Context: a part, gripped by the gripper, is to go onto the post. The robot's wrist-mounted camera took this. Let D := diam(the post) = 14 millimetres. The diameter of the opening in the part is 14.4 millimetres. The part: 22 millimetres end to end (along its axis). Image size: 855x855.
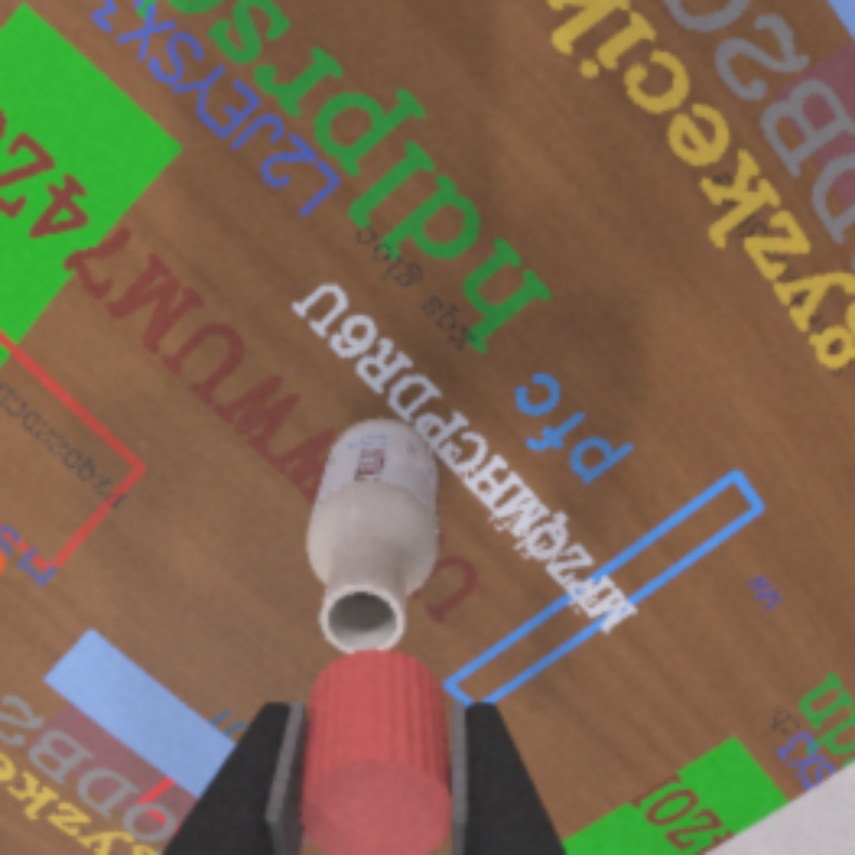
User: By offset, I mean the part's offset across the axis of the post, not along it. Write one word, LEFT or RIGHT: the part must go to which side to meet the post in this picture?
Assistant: LEFT
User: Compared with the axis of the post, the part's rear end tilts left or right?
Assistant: right
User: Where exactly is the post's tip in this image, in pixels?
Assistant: (362, 621)
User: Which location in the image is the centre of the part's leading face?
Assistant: (376, 703)
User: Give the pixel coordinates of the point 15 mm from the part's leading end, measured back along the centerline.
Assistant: (377, 775)
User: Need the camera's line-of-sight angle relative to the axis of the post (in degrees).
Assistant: 33°
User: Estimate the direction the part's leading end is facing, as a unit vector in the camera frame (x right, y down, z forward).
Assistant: [-0.05, -0.53, 0.85]
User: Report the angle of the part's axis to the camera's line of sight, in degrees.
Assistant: 38°
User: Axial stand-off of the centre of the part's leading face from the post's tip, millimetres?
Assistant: 22.1 mm
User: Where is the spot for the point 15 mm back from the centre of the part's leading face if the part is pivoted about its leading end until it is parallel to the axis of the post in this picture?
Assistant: (371, 775)
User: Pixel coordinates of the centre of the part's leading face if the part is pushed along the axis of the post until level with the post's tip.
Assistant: (384, 619)
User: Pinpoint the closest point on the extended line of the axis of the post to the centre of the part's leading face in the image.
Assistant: (352, 705)
